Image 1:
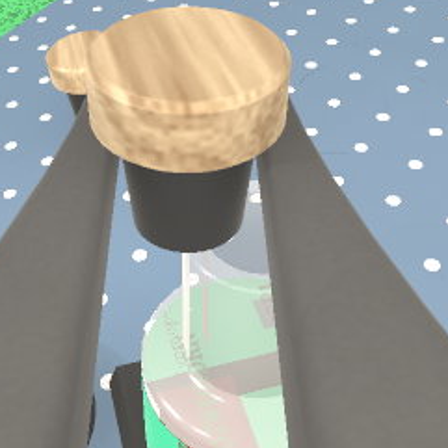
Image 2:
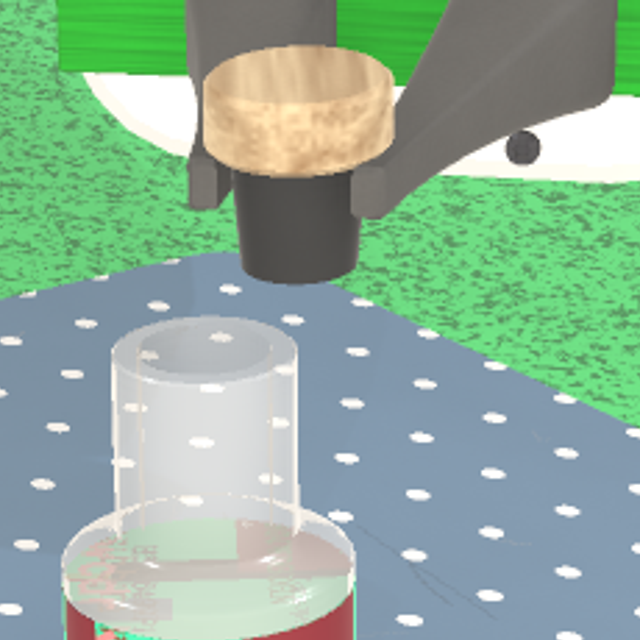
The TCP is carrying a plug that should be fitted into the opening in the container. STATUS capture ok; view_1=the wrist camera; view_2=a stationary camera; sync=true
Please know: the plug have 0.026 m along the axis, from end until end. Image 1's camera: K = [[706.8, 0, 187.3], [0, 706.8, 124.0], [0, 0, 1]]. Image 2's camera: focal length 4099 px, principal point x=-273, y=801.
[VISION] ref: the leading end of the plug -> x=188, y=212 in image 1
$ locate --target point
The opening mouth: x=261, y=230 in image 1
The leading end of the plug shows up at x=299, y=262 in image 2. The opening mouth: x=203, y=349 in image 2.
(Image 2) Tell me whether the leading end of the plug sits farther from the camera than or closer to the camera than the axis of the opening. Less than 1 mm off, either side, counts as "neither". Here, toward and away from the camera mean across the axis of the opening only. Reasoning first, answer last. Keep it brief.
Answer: Image 2: leading end at x=299, y=262, opening at x=203, y=349
Image 1: leading end at x=188, y=212, opening at x=261, y=230
Let g be the gap along the axis, d the offset away from image 2's camera, and s the offset to the right in image 2
s ≈ 12.5 mm
In image 2 it looks 10.8 mm out along the axis: 0.93 g + 0.37 d = 10.8
In image 1 it looks 1.4 mm out along the axis: 0.71 g - 0.65 d - 0.27 s = 1.4
Solving: g = 10.1 mm, d = 3.7 mm
So: Farther

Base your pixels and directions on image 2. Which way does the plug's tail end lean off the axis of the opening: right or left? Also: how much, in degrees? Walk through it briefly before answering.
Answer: Leading end at x=299, y=262
20 mm back along its center line: x=298, y=116
If it were straight, that would be at x=298, y=115
The difference has a component of 0.2 px left
At about 7.91 px/mm, that's 0.2 / 7.91 = 0.0 mm
Its tail end leans asin(0.0 / 20) = 0° that way
So: 0 deg
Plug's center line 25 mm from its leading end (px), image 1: x=187, y=52
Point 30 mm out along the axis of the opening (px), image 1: x=275, y=62
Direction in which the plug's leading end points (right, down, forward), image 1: [0.00, 0.82, 0.58]
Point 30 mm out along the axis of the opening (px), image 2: x=199, y=129
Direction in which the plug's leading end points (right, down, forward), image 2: [0.08, 0.87, 0.48]
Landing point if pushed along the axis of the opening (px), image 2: x=299, y=335
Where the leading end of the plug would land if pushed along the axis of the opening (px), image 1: x=188, y=263

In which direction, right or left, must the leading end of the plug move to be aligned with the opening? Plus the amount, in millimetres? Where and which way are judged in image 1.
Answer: Right, 10.7 mm
